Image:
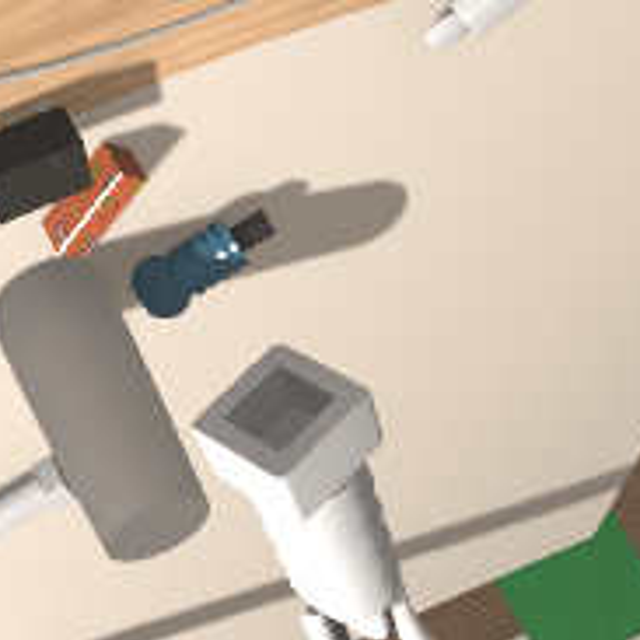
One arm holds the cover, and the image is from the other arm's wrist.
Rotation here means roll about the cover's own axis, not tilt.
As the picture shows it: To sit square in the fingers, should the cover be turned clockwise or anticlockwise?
clockwise

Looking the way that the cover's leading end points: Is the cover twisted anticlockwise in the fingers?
no

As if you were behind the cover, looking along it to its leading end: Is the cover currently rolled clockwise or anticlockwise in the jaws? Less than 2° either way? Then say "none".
clockwise

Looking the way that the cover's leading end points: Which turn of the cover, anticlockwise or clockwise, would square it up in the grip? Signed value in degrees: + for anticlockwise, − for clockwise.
18
